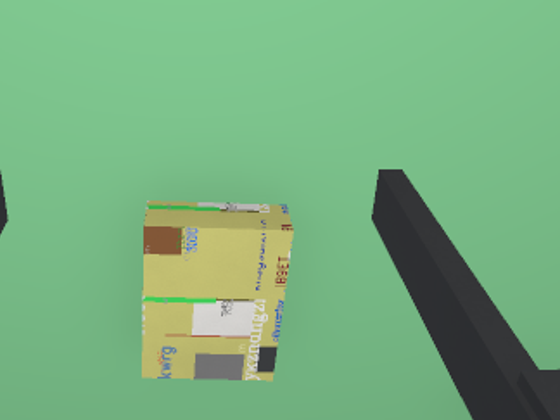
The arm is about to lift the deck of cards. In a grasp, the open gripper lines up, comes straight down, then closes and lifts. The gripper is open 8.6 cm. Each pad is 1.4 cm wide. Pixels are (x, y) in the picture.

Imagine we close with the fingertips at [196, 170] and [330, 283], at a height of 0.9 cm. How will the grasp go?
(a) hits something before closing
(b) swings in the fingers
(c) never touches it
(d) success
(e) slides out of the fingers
e
